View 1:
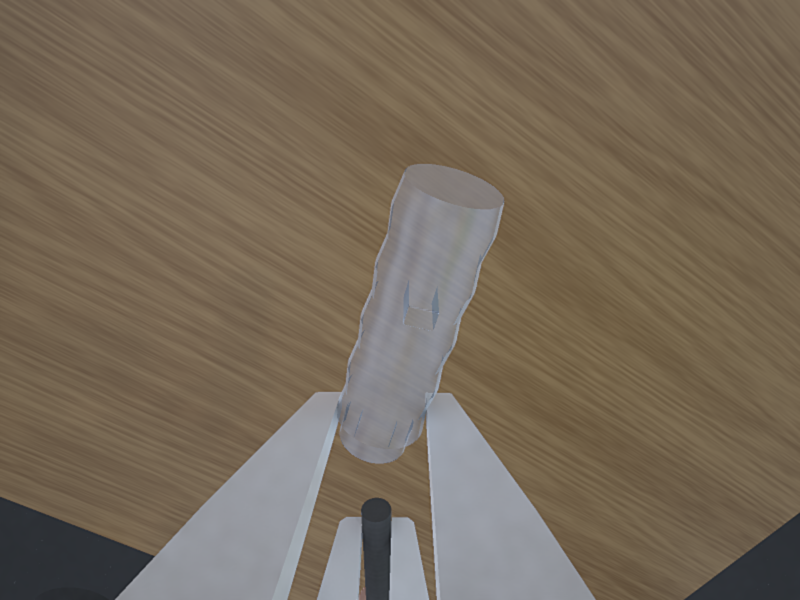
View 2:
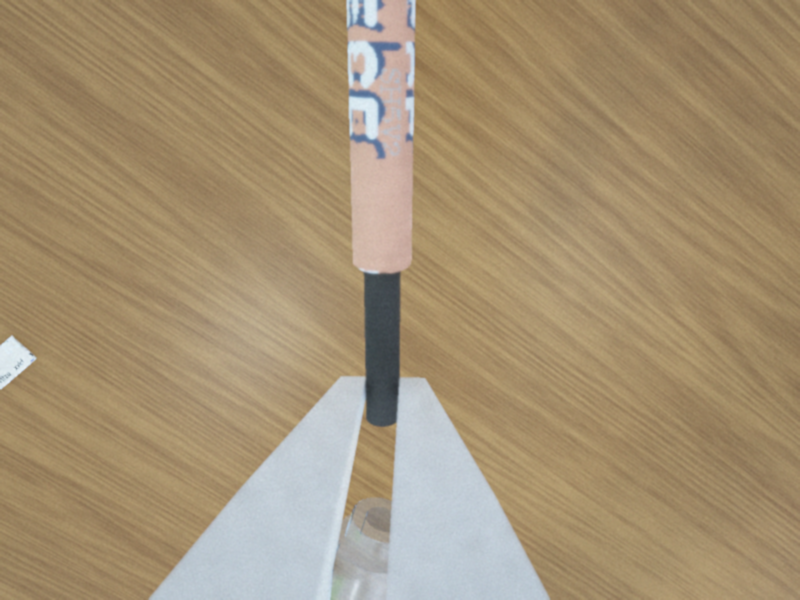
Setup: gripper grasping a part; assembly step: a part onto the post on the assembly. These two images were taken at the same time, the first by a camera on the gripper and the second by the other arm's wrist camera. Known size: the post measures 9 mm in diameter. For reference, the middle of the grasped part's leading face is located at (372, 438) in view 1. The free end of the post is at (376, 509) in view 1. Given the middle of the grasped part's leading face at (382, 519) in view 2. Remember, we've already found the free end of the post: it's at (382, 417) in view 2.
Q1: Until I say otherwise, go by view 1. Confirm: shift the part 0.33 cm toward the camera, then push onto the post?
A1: No. That move goes the wrong way. Swing the part's tail end 15° left, pivoting on its leading end. Move the part 0.33 cm away from the camera. Then guide it straight on.
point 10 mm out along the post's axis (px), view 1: (375, 486)
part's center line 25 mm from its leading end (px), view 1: (396, 365)
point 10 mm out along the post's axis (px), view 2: (382, 448)
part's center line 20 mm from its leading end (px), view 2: (365, 570)
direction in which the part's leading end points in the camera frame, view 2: [0.27, -0.89, -0.37]
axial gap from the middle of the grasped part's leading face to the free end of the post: 3.19 cm
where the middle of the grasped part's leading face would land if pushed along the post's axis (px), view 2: (382, 424)
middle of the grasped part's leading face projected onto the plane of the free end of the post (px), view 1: (375, 518)
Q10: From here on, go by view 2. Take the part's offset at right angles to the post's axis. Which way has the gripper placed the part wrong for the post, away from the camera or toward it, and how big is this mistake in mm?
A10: Toward the camera, 3.3 mm.
